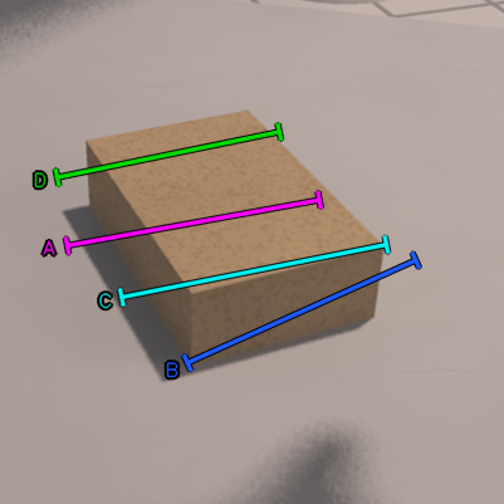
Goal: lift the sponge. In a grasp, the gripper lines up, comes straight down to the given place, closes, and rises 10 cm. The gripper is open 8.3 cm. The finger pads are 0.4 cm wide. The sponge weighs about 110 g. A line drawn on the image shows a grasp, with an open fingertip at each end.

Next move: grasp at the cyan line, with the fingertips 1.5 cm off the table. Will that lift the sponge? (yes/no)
yes
